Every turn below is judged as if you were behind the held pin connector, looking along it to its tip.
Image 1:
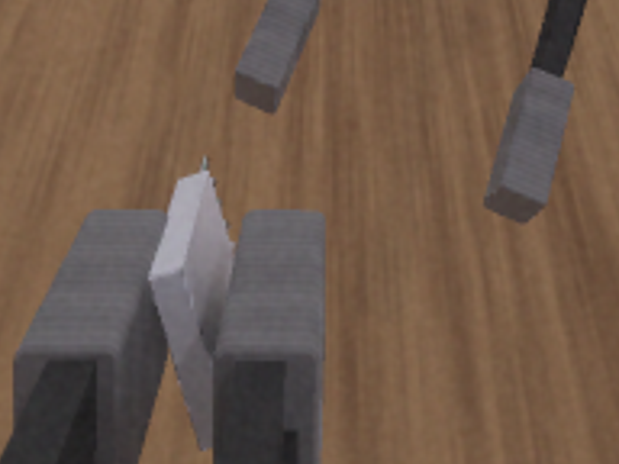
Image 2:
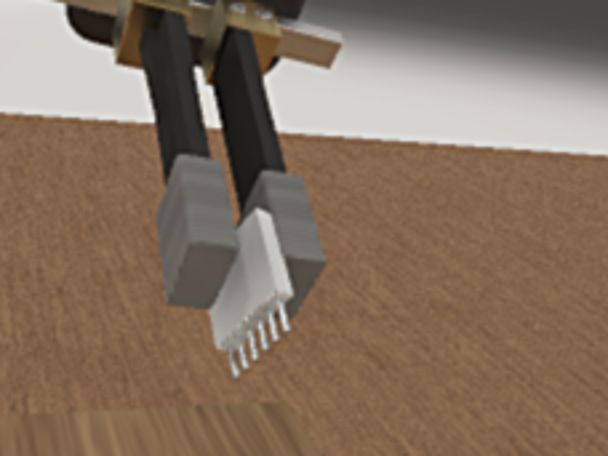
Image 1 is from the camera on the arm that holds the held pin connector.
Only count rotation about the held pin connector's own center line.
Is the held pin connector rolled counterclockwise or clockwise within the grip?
counterclockwise
